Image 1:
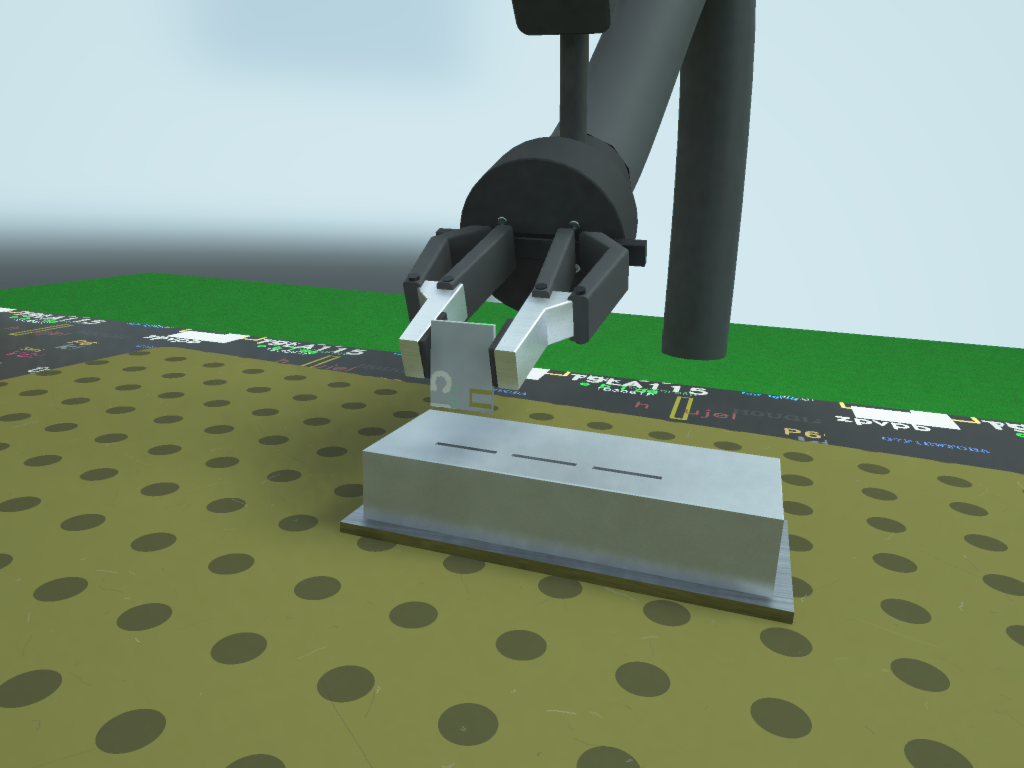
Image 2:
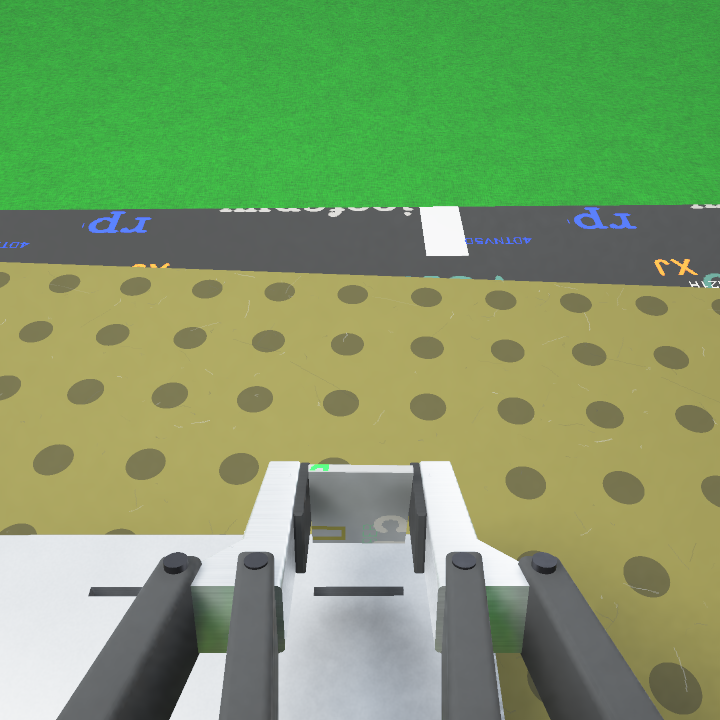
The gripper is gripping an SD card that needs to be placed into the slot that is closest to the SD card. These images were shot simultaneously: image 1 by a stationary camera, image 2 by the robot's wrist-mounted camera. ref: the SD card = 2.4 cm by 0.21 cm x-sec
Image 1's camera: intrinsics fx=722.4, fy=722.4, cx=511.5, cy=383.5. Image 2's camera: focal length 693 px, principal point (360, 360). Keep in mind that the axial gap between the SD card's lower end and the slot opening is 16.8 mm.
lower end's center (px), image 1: (461, 409)
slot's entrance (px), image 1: (466, 447)
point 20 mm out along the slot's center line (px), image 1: (467, 396)
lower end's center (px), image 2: (358, 539)
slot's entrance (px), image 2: (358, 591)
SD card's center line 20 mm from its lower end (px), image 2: (360, 497)
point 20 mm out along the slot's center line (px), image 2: (358, 552)
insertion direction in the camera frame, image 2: [0.00, 0.72, 0.69]
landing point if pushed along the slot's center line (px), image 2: (358, 572)
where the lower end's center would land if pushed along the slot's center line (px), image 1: (460, 452)
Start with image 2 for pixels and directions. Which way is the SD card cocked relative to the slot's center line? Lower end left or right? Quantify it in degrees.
1° left
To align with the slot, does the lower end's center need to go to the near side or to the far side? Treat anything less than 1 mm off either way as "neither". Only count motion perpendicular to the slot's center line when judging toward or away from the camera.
near side
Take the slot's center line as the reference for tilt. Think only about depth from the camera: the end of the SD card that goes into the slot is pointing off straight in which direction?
Away from the camera
